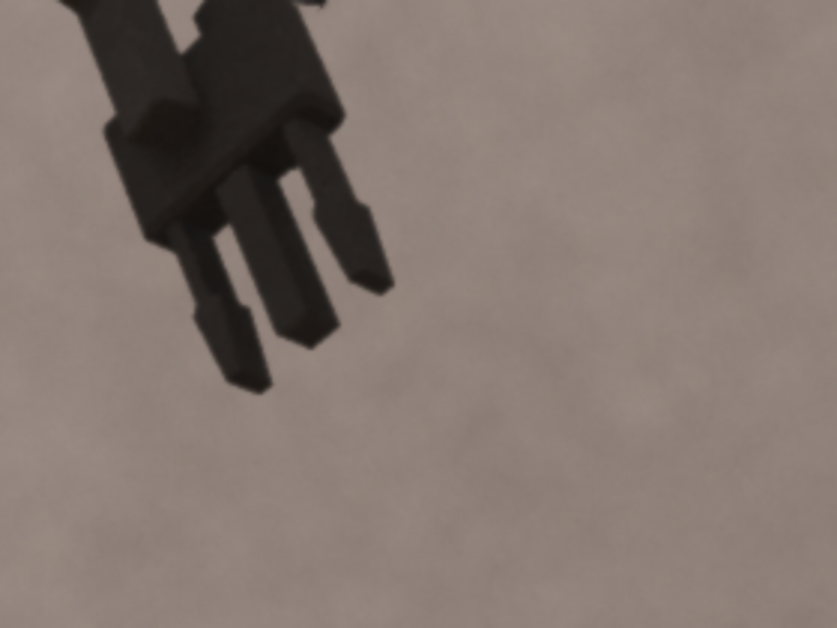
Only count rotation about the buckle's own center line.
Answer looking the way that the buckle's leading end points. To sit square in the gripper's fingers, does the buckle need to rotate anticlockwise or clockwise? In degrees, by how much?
17° clockwise
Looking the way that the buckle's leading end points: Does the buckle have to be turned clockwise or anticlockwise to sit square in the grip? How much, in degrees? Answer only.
17° clockwise
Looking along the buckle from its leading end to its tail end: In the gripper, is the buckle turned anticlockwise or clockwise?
Clockwise
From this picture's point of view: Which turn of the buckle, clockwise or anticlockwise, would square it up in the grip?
Anticlockwise
